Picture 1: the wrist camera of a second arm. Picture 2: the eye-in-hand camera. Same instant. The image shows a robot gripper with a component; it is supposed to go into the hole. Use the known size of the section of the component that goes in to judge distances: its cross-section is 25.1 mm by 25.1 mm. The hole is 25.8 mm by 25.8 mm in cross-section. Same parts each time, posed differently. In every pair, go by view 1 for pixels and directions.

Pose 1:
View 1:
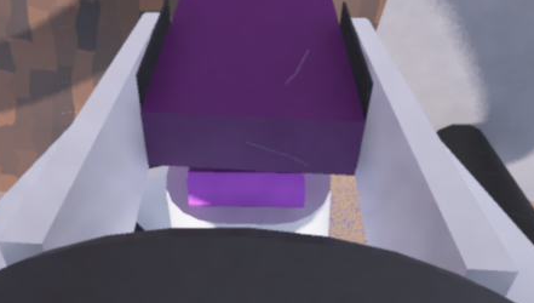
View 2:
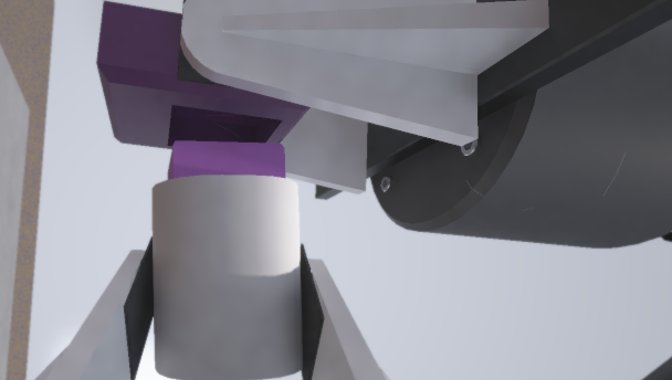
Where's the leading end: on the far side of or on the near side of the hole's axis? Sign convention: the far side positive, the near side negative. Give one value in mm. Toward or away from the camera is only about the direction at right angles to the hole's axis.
-0.2

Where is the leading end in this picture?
(246,135)

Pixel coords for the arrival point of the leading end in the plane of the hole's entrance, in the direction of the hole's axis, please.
(246,112)

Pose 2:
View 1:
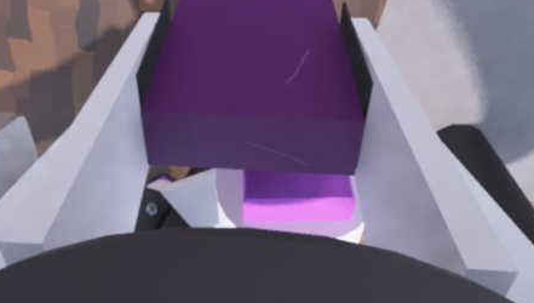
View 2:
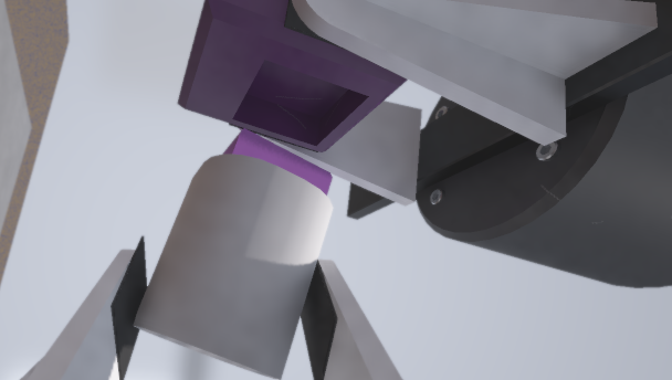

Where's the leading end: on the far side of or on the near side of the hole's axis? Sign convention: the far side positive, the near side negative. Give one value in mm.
2.1

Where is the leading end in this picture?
(293,151)

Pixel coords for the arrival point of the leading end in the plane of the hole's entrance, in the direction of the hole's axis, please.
(297,109)

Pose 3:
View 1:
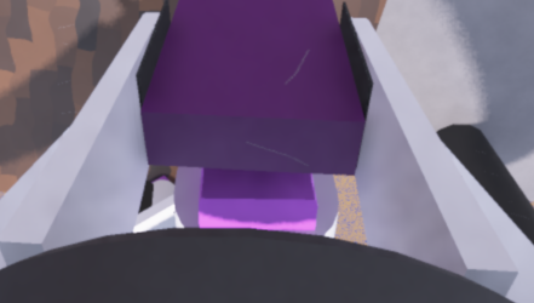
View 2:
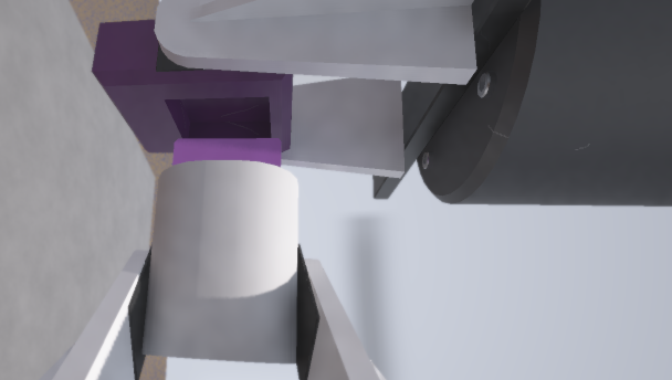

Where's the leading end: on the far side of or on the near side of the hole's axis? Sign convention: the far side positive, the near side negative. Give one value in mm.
-3.1

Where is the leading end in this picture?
(255,155)

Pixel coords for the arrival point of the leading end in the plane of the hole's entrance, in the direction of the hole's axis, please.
(257,122)

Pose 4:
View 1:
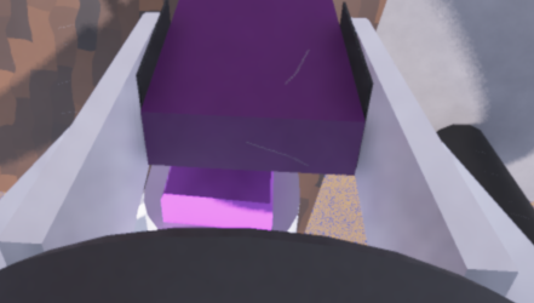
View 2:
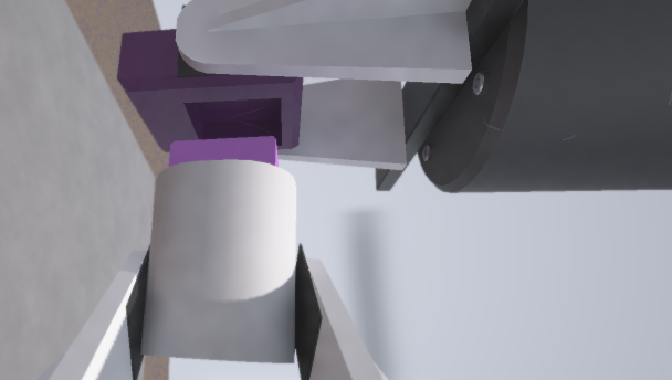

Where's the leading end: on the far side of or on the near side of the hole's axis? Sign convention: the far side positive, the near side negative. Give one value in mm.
0.4

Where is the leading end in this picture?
(222,157)

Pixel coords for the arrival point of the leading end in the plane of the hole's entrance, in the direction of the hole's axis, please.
(221,110)
